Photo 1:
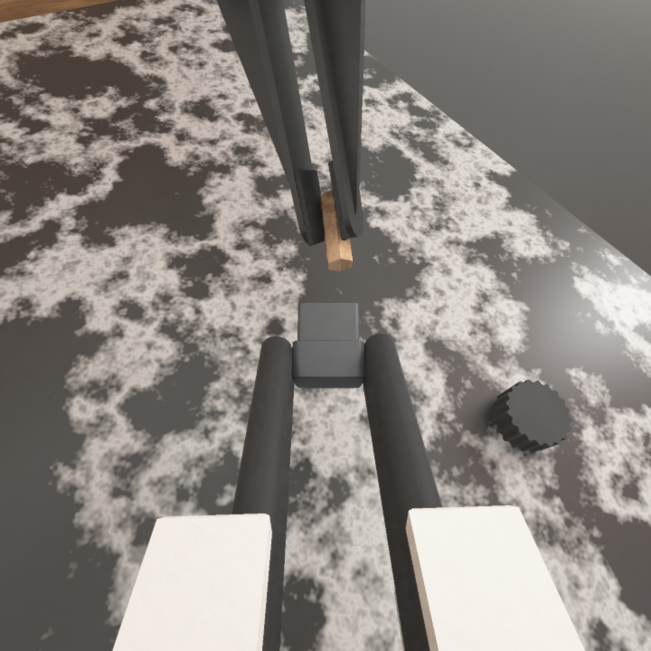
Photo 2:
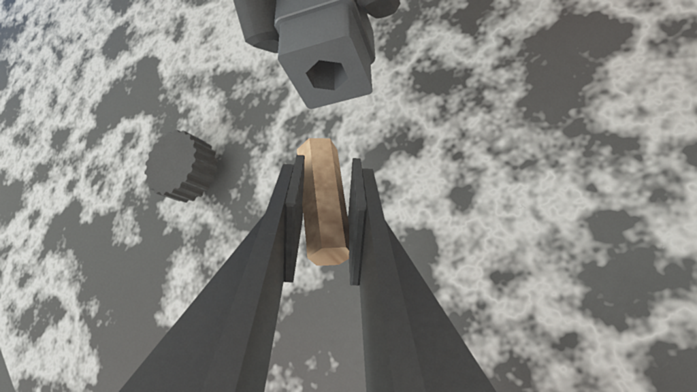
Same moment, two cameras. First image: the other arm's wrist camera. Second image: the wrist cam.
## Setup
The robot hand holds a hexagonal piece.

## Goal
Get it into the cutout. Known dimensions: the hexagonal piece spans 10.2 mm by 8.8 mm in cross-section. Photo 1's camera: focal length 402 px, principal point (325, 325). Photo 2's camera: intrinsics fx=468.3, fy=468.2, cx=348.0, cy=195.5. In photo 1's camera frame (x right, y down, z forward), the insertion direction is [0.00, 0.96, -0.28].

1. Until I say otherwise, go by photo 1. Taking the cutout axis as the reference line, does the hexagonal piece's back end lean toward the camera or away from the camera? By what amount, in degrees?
Away, 2°
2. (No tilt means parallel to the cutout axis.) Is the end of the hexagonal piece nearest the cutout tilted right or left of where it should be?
right
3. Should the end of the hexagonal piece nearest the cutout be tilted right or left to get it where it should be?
left
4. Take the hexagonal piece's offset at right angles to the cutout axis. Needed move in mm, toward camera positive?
4.3 mm
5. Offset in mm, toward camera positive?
-4.3 mm
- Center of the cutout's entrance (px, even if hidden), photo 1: (328, 313)
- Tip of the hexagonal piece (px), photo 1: (340, 265)
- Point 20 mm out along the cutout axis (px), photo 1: (328, 259)
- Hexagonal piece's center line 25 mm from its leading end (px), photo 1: (333, 207)
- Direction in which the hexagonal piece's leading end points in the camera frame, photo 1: [0.10, 0.94, -0.32]
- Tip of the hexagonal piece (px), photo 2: (317, 149)
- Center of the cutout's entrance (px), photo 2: (327, 75)
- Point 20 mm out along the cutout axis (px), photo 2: (327, 135)
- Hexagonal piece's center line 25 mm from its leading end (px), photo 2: (328, 239)
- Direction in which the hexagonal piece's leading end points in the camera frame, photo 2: [-0.13, -0.84, 0.52]
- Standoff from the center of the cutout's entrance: 19.8 mm
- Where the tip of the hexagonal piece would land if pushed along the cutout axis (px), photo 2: (318, 90)
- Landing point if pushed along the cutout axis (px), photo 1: (340, 316)
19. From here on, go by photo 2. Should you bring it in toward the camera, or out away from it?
In toward the camera
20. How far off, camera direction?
5.6 mm too far from the camera.
